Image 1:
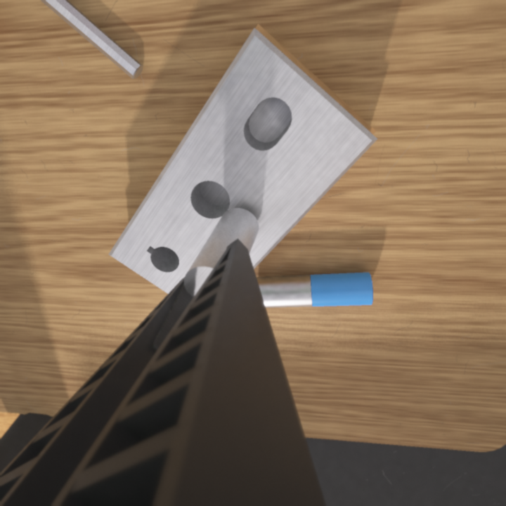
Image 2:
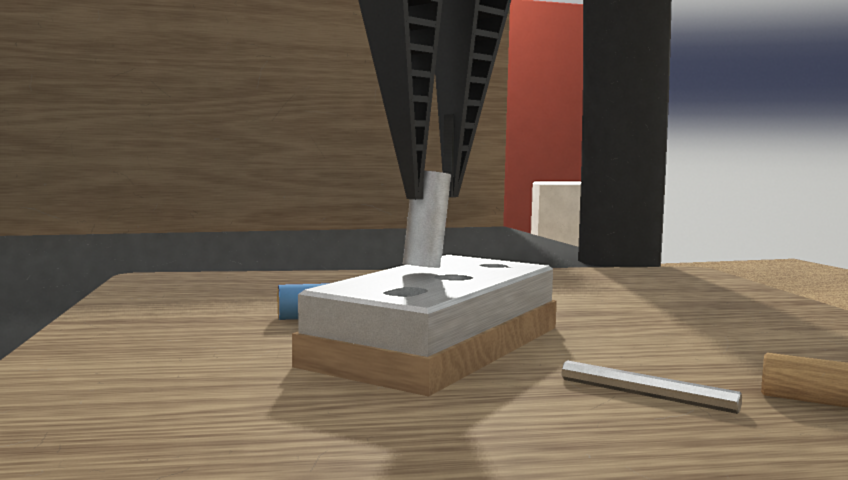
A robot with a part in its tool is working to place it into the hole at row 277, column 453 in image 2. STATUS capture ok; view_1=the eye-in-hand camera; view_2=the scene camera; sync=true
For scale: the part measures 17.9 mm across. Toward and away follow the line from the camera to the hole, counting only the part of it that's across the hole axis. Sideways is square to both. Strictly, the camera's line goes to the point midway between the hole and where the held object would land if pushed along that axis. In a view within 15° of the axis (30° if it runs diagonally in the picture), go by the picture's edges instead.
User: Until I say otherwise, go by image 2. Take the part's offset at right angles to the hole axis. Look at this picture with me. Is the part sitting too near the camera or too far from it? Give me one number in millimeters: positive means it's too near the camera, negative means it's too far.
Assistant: -8.3 mm
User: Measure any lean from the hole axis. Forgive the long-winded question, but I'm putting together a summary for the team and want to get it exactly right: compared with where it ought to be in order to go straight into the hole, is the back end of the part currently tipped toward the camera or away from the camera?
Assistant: Away
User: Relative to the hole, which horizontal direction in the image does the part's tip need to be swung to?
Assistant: Right
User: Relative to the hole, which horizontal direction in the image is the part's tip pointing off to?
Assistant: Left
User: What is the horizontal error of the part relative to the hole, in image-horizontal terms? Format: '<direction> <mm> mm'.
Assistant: left 15.1 mm
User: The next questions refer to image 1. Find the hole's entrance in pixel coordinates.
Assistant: (210, 200)
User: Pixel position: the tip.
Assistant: (239, 225)
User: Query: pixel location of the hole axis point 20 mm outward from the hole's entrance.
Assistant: (199, 217)
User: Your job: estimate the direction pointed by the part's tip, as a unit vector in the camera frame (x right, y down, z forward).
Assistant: [0.22, -0.54, 0.81]
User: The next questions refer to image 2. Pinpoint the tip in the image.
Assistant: (421, 266)
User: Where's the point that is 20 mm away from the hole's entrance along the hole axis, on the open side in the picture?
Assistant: (454, 234)
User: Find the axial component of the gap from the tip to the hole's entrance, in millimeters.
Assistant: 3.6
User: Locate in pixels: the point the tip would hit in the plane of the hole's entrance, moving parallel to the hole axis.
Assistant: (421, 273)
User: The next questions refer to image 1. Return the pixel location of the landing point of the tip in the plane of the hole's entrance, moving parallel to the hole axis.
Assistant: (240, 222)
